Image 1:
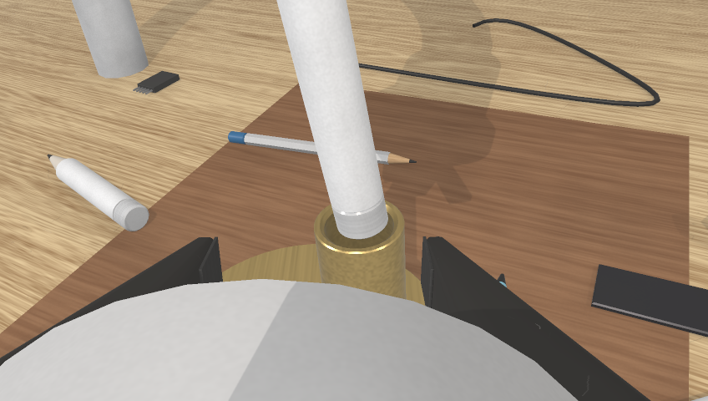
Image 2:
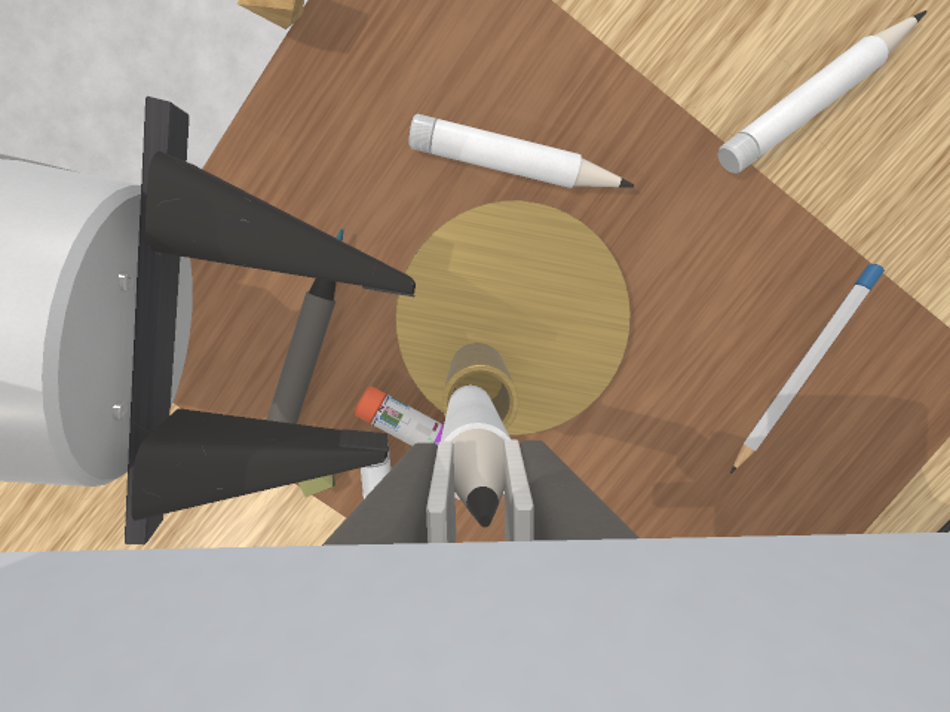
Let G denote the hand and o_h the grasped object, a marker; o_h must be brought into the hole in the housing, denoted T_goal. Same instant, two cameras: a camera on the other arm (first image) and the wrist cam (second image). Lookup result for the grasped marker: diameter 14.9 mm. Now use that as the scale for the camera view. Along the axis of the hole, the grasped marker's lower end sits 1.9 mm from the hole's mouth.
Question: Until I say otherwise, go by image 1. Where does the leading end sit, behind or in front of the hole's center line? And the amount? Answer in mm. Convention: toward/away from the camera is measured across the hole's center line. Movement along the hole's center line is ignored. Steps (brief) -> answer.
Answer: Image 1: leading end at (363, 224), hole at (358, 222)
Image 2: leading end at (470, 406), hole at (480, 403)
Let g be the gap along the axis, d the offset away from image 1's camera, and s the offset to the right in image 1
s ≈ 1.2 mm
In image 1 it looks -0.7 mm out along the axis: 0.78 g + 0.63 d = -0.7
In image 2 it looks -3.7 mm across the axis (right is positive): 0.97 d - 0.24 s = -3.7
Solving: g = 1.9 mm, d = -3.5 mm
Final answer: 3.5 mm in front
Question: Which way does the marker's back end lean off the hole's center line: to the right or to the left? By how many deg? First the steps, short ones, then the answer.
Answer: Leading end at (363, 224)
50 mm back along its center line: (326, 63)
If it were straight, that would be at (350, 59)
The difference has a component of 24.2 px to the left
At about 4.25 px/mm, that's 24.2 / 4.25 = 5.7 mm
Its back end leans asin(5.7 / 50) = 7° that way, so its leading end points to the right
Final answer: 7 degrees left
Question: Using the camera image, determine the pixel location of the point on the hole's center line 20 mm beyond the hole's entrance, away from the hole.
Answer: (354, 165)
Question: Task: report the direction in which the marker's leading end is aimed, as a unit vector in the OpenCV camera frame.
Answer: [0.18, 0.78, 0.59]
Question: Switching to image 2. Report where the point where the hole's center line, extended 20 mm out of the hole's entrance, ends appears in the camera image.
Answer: (481, 418)
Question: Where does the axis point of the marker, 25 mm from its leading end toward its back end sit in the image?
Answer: (471, 417)
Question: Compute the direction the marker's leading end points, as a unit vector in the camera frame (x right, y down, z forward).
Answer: [-0.03, -0.03, 1.00]
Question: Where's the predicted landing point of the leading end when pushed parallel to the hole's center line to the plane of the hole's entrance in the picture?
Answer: (470, 405)
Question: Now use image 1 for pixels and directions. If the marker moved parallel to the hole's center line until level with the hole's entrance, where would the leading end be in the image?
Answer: (363, 229)
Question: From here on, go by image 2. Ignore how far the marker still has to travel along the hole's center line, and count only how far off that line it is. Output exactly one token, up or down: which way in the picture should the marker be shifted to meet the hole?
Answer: up
